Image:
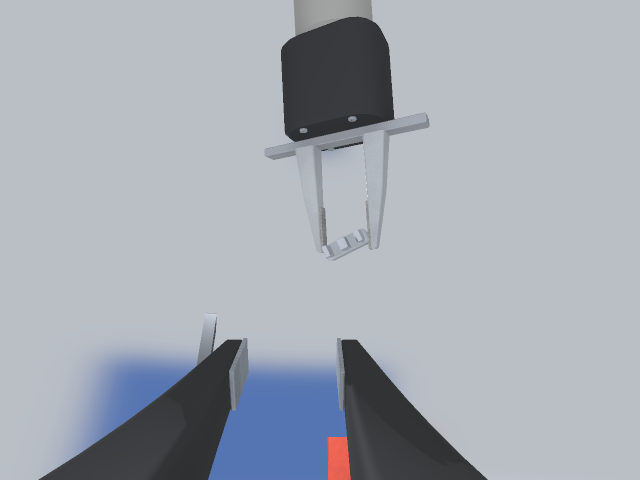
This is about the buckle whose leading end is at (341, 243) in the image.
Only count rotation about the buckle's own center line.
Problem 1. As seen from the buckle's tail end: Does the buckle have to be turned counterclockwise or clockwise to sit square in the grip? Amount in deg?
Counterclockwise, 22 deg
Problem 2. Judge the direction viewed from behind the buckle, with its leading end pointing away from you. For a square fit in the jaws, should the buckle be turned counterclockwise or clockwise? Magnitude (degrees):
Counterclockwise, 22 deg
